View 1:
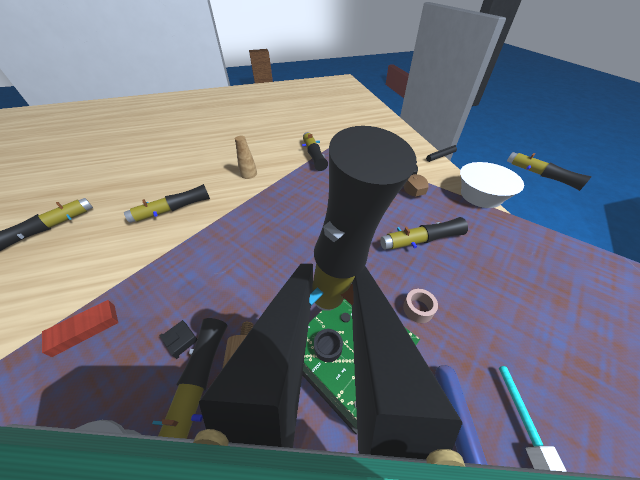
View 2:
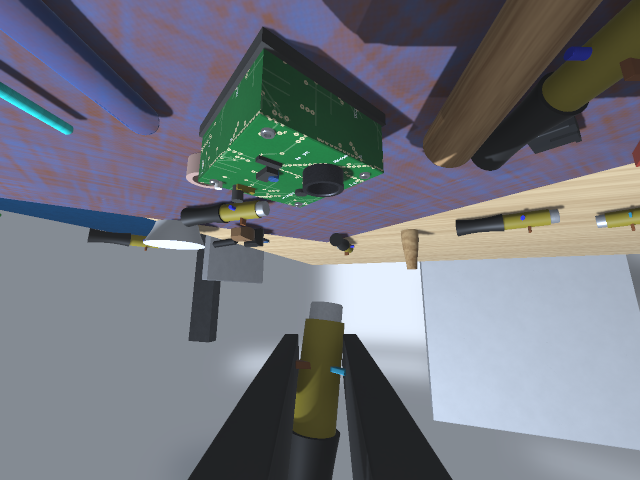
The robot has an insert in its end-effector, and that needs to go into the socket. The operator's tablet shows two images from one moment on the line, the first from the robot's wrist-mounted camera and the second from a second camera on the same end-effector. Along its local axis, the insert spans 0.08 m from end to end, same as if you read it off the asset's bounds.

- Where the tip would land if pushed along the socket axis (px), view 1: (326, 337)
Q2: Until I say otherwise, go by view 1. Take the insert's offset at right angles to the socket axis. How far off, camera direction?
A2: 3.2 mm too far from the camera.
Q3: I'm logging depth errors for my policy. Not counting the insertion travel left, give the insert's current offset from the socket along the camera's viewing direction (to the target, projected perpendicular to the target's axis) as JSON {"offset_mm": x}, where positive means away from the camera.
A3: {"offset_mm": 3.2}
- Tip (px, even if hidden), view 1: (326, 297)
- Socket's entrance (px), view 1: (328, 342)
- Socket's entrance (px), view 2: (323, 189)
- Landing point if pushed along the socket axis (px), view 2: (326, 192)
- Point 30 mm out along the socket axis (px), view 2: (323, 264)
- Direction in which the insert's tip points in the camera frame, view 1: [-0.09, 0.55, 0.83]
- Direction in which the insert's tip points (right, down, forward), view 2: [0.12, -0.93, 0.35]
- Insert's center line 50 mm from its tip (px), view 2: (309, 466)
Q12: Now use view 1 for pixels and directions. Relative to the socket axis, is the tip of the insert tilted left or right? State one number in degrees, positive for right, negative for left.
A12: -6
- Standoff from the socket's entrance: 0.0448 m
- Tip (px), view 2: (326, 303)
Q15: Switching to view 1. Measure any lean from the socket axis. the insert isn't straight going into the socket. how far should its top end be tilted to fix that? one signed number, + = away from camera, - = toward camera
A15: +9°
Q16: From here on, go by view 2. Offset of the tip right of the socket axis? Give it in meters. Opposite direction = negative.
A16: 0.0014
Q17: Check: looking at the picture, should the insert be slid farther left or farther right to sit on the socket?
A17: Farther left
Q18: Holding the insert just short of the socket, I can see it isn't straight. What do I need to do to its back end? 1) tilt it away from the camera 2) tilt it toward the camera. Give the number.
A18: 1
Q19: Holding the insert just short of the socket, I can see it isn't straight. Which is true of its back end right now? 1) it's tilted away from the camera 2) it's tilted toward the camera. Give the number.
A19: 2
